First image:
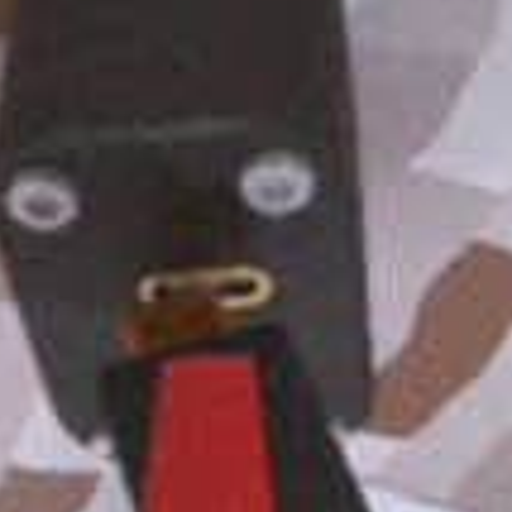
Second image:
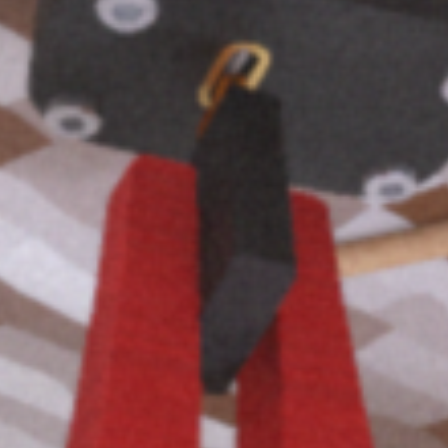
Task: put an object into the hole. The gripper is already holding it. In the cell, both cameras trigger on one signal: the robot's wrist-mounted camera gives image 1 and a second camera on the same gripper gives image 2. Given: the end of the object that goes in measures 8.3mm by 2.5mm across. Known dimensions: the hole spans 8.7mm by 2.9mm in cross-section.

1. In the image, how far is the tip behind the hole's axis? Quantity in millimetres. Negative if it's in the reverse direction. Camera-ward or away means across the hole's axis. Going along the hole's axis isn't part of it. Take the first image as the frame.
+0.4
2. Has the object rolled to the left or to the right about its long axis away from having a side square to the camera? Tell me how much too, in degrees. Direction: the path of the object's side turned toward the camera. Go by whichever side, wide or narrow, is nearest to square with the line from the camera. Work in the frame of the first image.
8° right
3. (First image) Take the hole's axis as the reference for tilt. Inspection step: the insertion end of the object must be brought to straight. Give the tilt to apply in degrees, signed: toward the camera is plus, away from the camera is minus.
8°
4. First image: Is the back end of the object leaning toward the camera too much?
Yes
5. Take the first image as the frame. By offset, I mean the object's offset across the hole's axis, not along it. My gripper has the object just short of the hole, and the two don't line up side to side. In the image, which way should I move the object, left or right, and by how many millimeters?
Right, 3.0 mm
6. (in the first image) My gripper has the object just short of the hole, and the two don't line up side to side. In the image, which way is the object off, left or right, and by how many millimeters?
Left, 3.0 mm
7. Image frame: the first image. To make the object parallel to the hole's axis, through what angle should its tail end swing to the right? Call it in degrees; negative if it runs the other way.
-17
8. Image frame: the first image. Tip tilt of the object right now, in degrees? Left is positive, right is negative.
+17°
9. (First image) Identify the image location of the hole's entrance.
(205, 289)
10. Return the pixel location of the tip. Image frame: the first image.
(166, 303)
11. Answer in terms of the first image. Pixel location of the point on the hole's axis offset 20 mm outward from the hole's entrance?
(199, 499)
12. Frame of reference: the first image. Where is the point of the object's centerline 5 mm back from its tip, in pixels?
(183, 346)
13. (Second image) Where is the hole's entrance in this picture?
(233, 77)
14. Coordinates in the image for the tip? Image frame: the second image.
(221, 106)
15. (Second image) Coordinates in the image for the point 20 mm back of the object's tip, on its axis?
(226, 240)
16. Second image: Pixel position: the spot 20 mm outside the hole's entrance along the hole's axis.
(234, 258)
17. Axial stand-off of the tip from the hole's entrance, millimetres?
1.3 mm
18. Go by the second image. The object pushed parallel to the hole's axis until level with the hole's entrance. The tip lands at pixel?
(221, 95)
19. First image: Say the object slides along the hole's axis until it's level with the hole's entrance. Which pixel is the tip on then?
(167, 290)
